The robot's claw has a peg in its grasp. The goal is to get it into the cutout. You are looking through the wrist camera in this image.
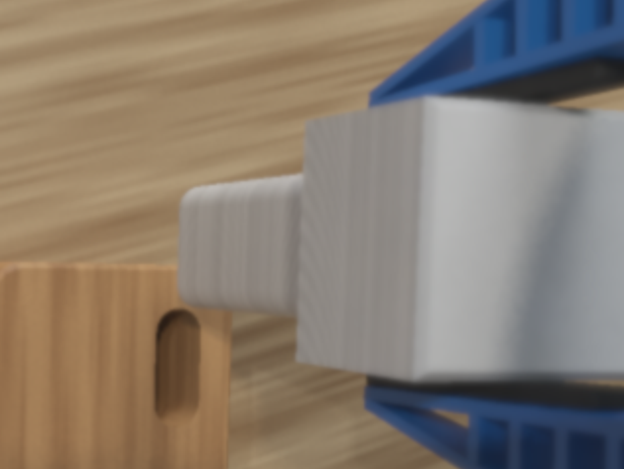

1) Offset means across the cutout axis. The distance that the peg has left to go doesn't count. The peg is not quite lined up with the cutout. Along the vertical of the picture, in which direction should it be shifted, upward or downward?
Downward

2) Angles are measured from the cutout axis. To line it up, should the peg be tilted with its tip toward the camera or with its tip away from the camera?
Tilt it 4° with its tip toward the camera.

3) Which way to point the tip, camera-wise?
Toward the camera.

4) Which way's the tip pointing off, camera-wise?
Away from the camera.

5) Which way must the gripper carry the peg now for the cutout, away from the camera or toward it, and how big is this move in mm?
Away from the camera, 4.6 mm.

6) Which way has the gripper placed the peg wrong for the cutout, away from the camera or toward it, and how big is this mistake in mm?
Toward the camera, 4.6 mm.

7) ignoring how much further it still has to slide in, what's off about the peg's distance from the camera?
it's too close
